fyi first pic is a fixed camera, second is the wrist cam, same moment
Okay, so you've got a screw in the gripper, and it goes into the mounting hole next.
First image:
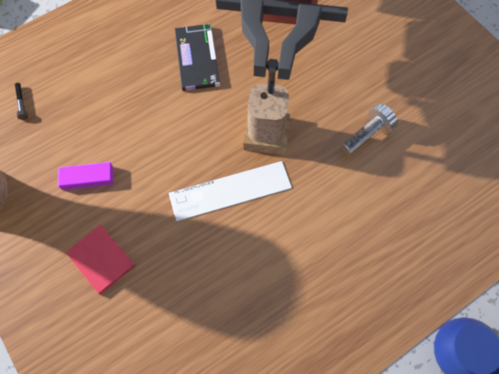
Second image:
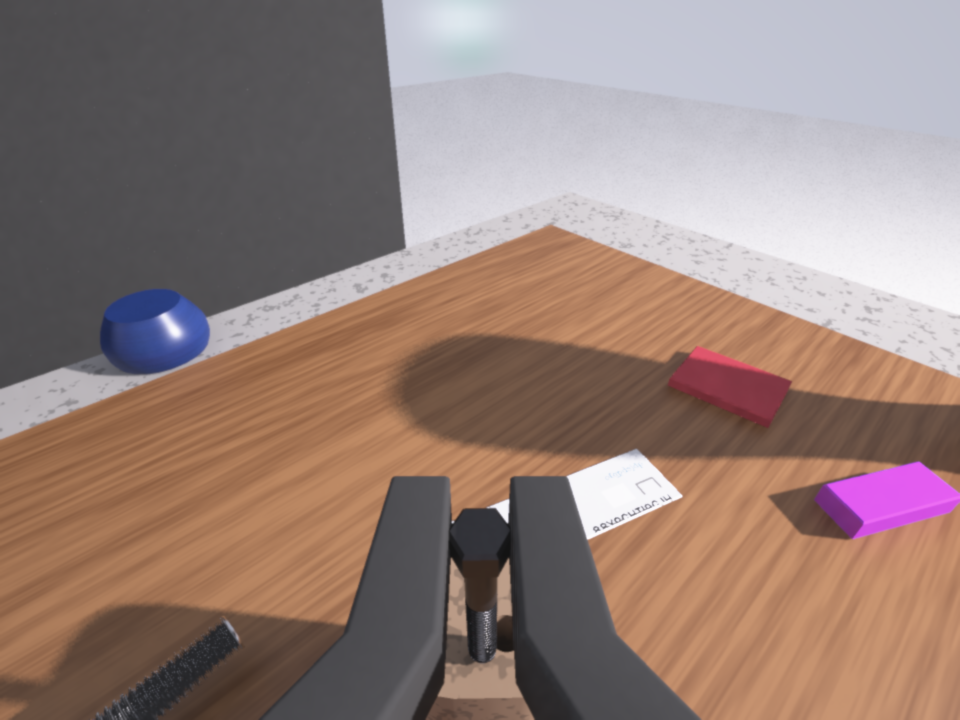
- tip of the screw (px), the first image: [270, 91]
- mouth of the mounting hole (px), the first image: [264, 95]
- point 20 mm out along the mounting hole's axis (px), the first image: [264, 79]
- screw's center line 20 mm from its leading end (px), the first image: [271, 75]
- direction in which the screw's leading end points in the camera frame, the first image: [0.00, 0.39, 0.92]
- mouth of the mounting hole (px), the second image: [506, 633]
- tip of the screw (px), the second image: [482, 648]
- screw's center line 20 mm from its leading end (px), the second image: [481, 586]
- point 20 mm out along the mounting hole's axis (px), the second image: [510, 571]
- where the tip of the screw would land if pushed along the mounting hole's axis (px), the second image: [482, 651]
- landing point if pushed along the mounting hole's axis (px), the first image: [270, 92]
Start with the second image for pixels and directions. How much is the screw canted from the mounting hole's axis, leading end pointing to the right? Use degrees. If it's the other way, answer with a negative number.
+0.7
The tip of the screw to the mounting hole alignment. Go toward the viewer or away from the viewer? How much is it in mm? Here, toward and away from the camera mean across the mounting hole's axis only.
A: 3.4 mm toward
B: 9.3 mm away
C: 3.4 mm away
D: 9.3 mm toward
C
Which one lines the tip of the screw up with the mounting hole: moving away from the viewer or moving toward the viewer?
away
